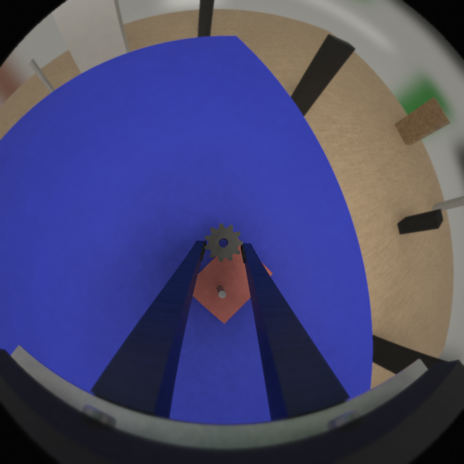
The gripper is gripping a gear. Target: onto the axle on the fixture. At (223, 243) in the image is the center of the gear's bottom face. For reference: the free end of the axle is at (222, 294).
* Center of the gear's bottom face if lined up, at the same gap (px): (222, 294)
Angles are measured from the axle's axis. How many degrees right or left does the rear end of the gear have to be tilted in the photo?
5° right.
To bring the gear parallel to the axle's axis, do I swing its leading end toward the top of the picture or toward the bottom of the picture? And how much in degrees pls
3° down
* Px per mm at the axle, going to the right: 1.5
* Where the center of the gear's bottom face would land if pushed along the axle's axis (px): (223, 243)
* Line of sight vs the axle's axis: 14°
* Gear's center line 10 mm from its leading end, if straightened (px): (224, 242)
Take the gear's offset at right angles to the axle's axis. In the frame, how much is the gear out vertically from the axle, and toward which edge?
34.3 mm, toward the top edge
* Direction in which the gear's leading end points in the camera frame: [-0.07, 0.07, 1.00]
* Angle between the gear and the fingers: 23°
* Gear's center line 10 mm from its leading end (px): (223, 242)
